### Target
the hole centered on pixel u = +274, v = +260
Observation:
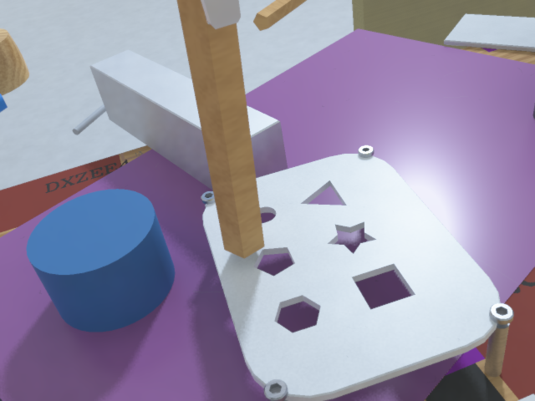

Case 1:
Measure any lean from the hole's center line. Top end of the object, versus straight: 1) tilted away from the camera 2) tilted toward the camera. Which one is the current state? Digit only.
2
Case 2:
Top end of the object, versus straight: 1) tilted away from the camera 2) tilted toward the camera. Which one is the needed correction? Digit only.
1
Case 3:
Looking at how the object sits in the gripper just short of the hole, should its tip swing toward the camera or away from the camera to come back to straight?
Its tip should swing 2° toward the camera.
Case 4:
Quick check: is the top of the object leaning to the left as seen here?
No.
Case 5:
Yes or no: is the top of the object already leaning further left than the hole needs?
no
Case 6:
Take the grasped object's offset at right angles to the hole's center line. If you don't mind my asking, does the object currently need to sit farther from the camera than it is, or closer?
closer
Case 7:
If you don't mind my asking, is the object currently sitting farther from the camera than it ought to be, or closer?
farther
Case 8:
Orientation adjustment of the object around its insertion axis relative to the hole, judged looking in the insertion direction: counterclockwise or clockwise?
clockwise
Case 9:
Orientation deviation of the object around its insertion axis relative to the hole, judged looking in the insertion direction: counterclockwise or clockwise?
counterclockwise
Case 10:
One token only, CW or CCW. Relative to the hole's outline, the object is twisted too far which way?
CCW
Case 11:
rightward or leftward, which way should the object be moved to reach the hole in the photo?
rightward
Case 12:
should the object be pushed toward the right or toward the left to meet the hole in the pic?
toward the right
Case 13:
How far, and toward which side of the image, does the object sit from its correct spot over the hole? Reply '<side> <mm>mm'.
left 8.8mm
